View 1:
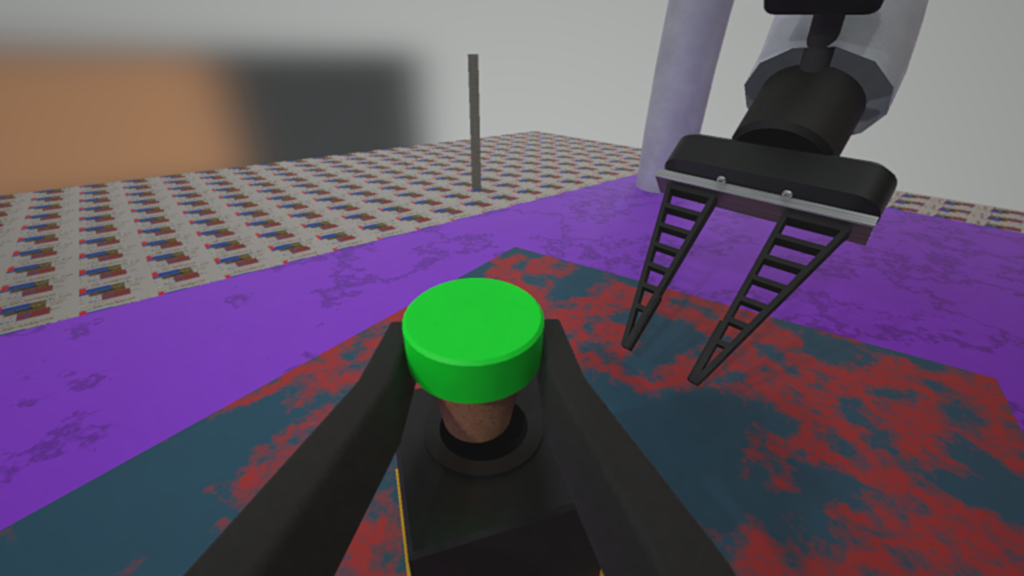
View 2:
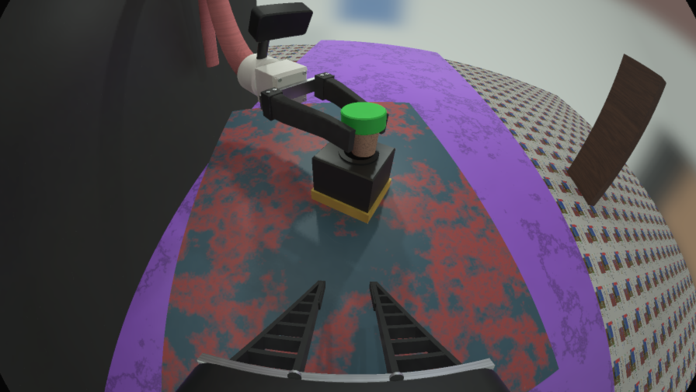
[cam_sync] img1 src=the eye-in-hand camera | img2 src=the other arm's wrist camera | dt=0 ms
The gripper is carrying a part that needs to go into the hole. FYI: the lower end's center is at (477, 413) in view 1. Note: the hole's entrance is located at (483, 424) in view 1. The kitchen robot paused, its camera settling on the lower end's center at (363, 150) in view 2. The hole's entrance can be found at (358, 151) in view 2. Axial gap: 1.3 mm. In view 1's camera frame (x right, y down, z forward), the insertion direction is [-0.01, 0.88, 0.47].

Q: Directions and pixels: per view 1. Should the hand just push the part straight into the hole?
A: Not yet. Tilt the part's tail end 6° to the far side, pivoting on its lower end. Shift the part 2 mm right and 4 mm to the near side. Then guide it straight in.
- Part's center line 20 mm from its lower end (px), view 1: (475, 370)
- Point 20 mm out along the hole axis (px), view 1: (482, 377)
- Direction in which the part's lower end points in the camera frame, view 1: [-0.02, 0.83, 0.56]
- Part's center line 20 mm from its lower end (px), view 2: (363, 132)
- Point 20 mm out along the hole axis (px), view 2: (360, 133)
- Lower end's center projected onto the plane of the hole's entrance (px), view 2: (363, 151)
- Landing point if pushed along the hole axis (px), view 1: (477, 416)
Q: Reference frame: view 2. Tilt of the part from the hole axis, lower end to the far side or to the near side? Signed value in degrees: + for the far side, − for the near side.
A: -3
